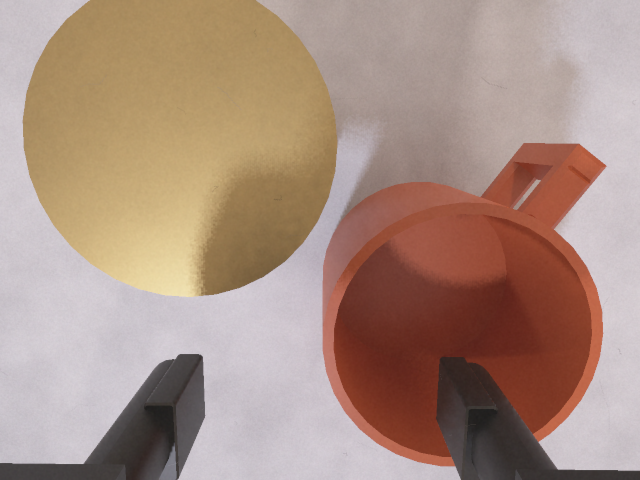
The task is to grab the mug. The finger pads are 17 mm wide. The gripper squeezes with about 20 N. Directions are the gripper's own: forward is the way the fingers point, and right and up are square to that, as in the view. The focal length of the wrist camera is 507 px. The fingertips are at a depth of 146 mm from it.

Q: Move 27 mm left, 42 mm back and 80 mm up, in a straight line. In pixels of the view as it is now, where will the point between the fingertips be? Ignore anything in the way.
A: (168, 82)

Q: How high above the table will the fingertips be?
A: 137 mm

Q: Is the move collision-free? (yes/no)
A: no
